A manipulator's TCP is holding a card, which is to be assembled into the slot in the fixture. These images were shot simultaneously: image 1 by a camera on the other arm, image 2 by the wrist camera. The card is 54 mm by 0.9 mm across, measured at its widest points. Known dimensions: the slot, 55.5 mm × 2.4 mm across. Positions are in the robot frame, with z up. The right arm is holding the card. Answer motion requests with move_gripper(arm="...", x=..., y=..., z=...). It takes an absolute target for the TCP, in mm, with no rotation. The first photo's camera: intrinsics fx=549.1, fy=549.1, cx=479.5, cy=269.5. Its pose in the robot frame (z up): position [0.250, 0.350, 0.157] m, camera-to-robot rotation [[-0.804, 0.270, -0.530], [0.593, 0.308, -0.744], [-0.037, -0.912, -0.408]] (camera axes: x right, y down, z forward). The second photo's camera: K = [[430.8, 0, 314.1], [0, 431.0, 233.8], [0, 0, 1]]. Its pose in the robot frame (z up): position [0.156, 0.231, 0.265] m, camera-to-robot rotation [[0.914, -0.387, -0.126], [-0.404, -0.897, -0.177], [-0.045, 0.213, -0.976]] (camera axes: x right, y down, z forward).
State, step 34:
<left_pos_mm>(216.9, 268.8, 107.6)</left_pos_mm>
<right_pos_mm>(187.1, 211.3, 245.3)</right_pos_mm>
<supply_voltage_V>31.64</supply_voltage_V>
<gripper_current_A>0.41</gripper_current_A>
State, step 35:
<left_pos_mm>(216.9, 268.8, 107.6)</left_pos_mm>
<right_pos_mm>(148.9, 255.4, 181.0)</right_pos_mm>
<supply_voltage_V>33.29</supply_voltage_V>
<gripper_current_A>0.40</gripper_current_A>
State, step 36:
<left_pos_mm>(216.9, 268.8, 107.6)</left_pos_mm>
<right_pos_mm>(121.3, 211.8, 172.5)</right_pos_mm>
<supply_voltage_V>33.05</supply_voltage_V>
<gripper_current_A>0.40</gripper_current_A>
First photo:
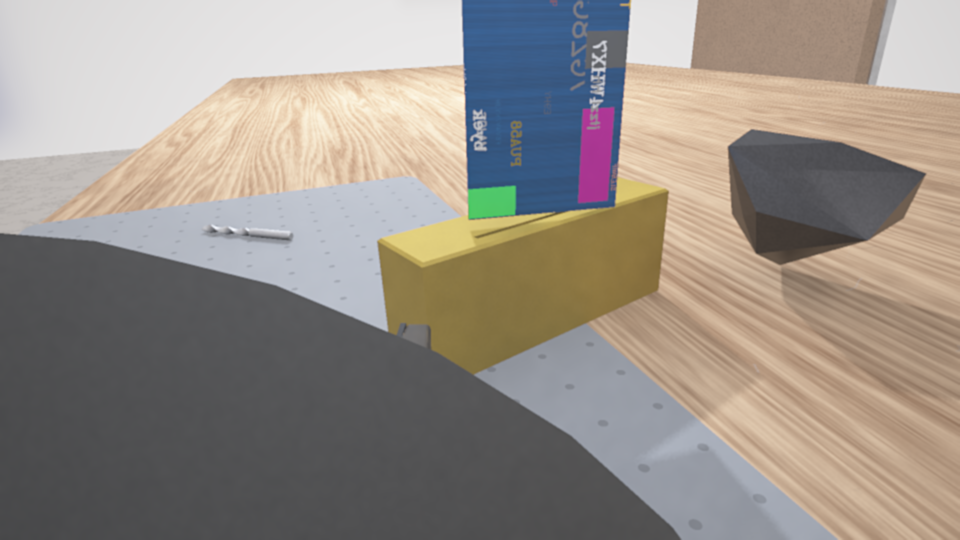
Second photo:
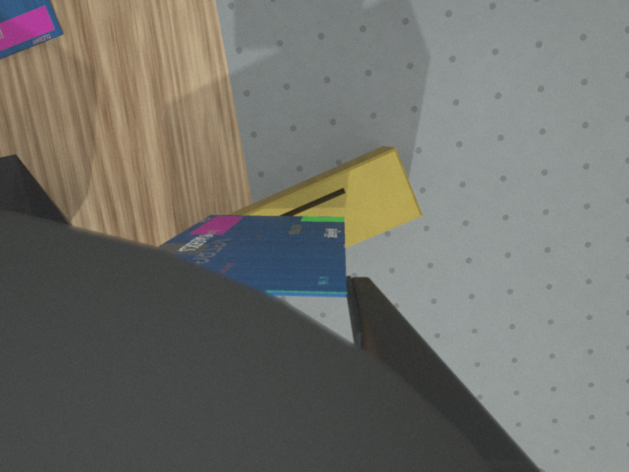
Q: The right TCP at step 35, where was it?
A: (148.9, 255.4, 181.0)

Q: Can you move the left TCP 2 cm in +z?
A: move_gripper(arm="left", x=216.9, y=268.8, z=127.6)

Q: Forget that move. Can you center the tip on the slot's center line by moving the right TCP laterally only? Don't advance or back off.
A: move_gripper(arm="right", x=122.4, y=210.5, z=172.5)
